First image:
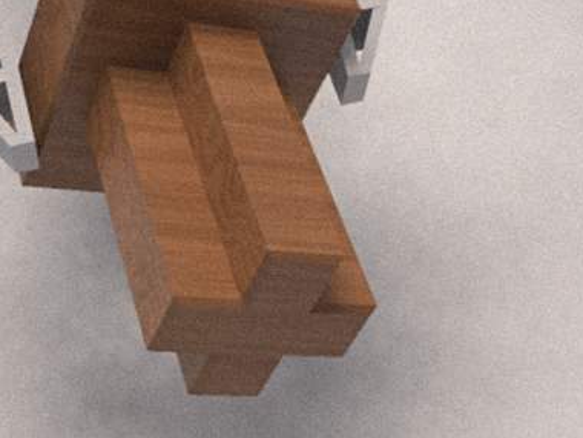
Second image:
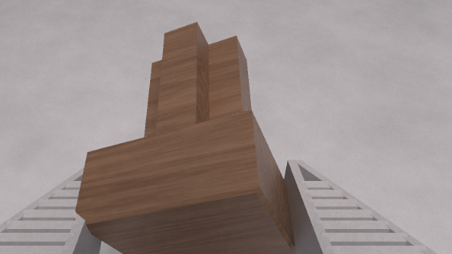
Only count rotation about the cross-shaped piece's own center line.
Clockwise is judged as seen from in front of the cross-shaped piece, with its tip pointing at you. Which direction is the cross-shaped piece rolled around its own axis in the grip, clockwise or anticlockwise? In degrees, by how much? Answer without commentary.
23 deg clockwise
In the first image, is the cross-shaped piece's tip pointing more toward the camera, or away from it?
Toward
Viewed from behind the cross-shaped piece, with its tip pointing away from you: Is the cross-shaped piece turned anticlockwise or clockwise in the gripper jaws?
Anticlockwise
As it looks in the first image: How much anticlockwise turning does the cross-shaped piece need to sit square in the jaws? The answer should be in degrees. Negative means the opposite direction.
23
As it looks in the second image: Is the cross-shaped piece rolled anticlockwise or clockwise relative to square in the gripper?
Anticlockwise
